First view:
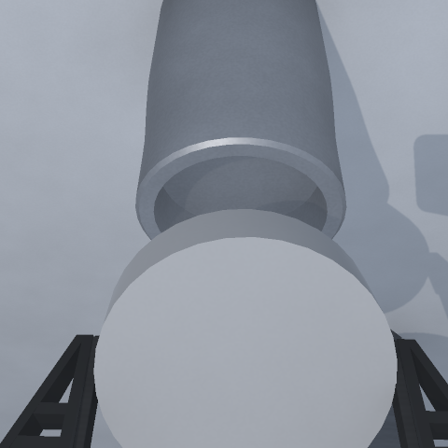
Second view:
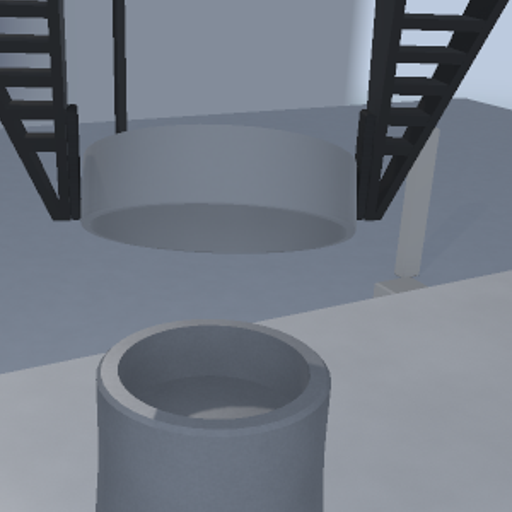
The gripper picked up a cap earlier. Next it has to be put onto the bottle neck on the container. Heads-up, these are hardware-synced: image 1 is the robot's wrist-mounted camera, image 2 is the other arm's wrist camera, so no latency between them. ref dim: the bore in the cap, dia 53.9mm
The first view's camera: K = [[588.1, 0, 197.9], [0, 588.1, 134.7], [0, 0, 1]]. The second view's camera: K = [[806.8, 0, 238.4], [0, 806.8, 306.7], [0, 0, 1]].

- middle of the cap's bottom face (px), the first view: [240, 335]
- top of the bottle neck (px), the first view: [239, 216]
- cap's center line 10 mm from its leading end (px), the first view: [243, 364]
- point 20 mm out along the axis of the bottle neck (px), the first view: [240, 285]
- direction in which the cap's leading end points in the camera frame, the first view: [0.01, -0.24, 0.97]
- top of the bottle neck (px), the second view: [214, 367]
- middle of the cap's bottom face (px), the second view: [218, 232]
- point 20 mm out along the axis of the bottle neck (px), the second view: [217, 286]
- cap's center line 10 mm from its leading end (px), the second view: [220, 185]
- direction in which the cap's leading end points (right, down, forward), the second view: [-0.03, 1.00, -0.09]
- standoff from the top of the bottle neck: 32 mm
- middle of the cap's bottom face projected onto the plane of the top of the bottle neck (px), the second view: [214, 366]
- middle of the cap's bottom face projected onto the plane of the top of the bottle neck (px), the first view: [239, 216]

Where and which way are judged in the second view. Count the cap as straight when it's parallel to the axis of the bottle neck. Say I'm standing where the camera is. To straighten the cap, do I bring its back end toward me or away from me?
Toward

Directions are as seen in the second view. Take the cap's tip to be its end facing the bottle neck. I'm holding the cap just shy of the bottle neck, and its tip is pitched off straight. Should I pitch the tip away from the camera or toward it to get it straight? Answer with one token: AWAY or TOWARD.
AWAY
